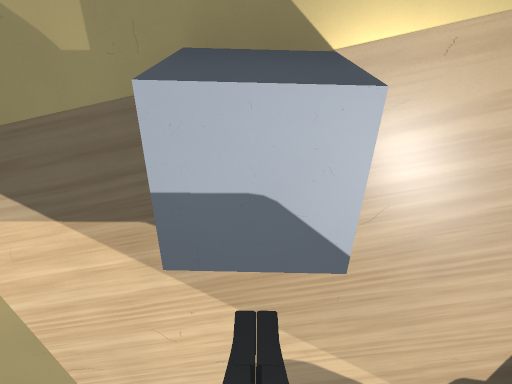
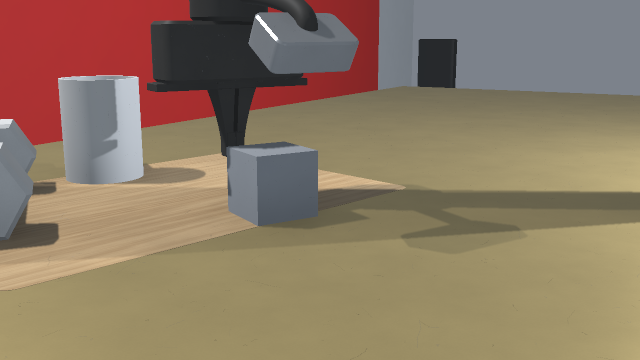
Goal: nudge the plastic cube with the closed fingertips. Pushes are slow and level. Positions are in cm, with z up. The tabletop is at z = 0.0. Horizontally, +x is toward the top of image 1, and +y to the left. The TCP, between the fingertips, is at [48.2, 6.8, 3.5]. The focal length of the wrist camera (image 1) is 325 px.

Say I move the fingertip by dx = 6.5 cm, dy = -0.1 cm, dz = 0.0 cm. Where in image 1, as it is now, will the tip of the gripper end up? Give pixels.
[259, 164]

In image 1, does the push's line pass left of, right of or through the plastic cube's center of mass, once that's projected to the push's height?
Through it

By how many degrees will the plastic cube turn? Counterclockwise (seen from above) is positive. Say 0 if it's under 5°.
0

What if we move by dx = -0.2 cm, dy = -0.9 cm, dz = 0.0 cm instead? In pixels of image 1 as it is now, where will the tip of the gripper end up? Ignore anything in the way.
[279, 326]

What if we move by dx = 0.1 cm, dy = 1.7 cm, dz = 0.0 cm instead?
[210, 319]
